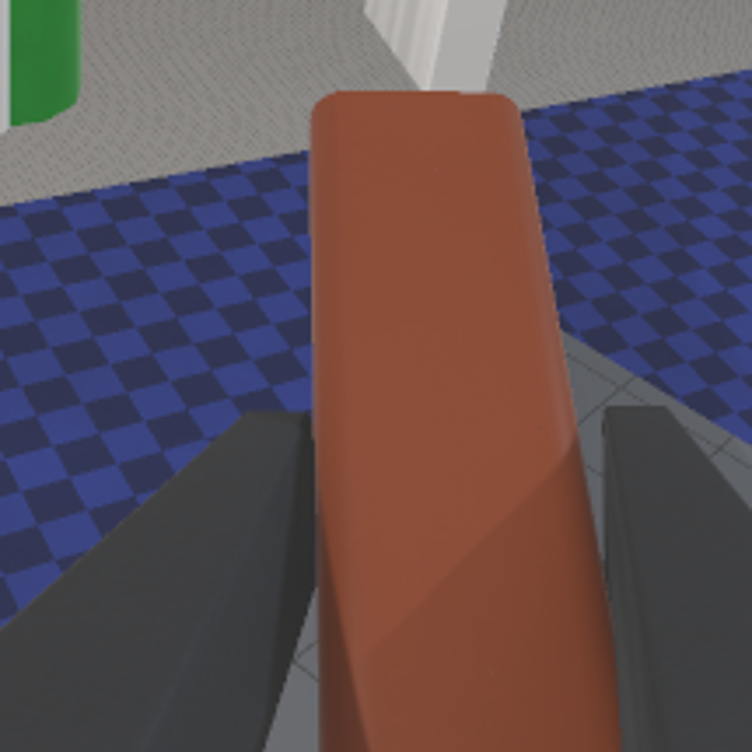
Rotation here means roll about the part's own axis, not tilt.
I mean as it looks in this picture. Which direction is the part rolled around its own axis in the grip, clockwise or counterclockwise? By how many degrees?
7° clockwise

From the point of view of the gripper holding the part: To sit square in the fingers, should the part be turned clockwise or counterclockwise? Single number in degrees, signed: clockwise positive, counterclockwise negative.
-7

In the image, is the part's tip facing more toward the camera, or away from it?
away
